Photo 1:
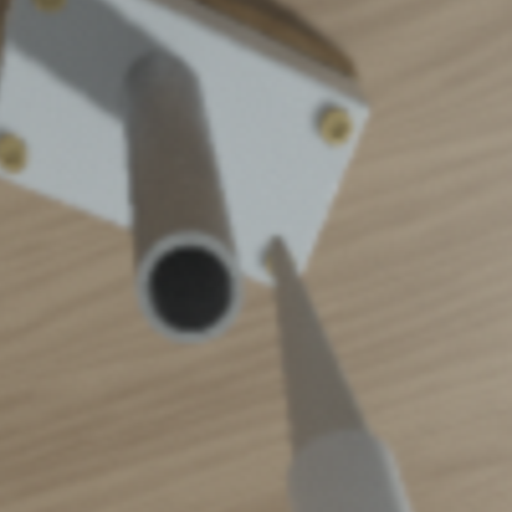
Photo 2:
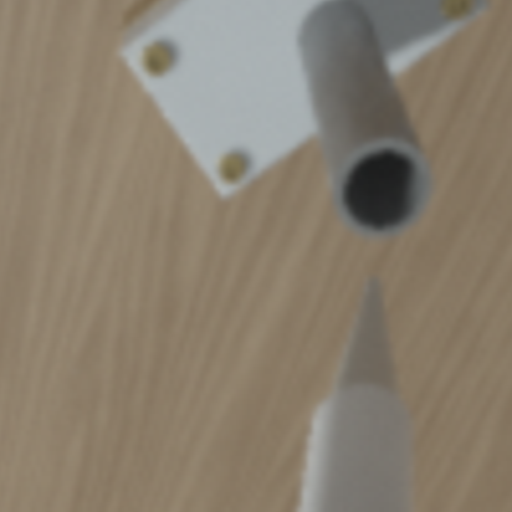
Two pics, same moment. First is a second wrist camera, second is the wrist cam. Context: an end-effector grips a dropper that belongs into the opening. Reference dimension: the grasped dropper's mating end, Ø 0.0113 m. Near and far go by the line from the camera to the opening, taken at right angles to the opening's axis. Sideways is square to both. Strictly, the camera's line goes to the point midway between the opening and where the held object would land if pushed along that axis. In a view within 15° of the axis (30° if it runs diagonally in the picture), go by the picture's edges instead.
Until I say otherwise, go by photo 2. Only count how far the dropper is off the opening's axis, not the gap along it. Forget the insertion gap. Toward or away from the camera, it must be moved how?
Toward the camera

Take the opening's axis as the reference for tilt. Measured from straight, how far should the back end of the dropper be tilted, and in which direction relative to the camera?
5°, away from the camera

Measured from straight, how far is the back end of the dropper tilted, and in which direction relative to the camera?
5°, toward the camera

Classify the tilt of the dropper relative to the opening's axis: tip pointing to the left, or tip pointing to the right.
Right

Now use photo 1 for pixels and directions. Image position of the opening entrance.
[190, 290]

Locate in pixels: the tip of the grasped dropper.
[276, 242]

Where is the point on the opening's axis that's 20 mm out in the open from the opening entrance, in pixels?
[199, 353]

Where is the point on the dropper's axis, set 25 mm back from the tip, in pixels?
[305, 348]

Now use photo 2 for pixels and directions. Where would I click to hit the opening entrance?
[382, 190]

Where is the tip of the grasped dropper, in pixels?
[373, 282]

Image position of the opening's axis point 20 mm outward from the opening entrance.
[398, 241]

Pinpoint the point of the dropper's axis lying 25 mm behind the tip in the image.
[368, 346]

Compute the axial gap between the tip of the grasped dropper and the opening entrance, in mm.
2.4

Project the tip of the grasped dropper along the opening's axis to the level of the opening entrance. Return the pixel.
[371, 276]

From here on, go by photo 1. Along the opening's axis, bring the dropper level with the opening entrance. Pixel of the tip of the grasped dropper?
[274, 235]
